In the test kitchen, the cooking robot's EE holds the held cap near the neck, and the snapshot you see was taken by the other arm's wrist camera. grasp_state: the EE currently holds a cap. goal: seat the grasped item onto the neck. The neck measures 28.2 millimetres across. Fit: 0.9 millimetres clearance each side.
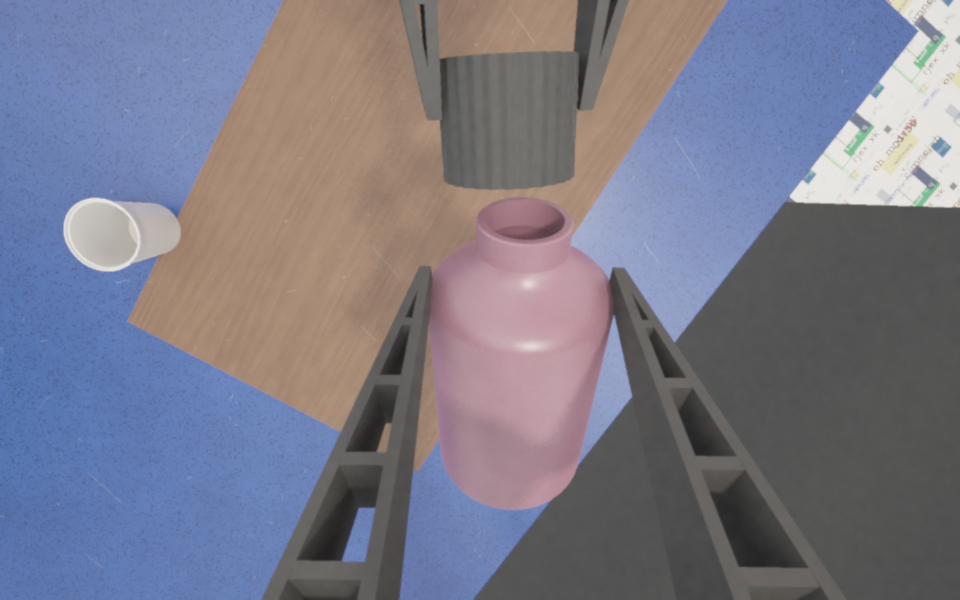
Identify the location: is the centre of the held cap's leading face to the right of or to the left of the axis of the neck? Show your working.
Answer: Leading end at [508, 176], neck at [524, 218]
Gap along the axis ≈ 11.9 mm
Pushed straight on, it lands at [506, 215]
Its miss has a component of 18.1 px to the left
Scale that way ≈ 3.44 px/mm
Offset = 18.1 / 3.44 = 5.3 mm
Final answer: Left

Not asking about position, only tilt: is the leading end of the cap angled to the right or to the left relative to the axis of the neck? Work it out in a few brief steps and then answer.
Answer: Leading end at [508, 176]
20 mm back along its center line: [507, 98]
If it were straight, that would be at [511, 101]
The difference has a component of 5.0 px to the left
At about 3.93 px/mm, that's 5.0 / 3.93 = 1.3 mm
Its back end leans asin(1.3 / 20) = 4° that way, so its leading end points to the right
Final answer: Right

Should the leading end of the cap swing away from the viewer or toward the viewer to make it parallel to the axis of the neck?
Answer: Away

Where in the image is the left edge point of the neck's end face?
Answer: [478, 216]

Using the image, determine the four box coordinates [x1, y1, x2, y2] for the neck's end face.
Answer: [478, 197, 571, 243]

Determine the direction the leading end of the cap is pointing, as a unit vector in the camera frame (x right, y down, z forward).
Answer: [0.04, 0.91, 0.42]
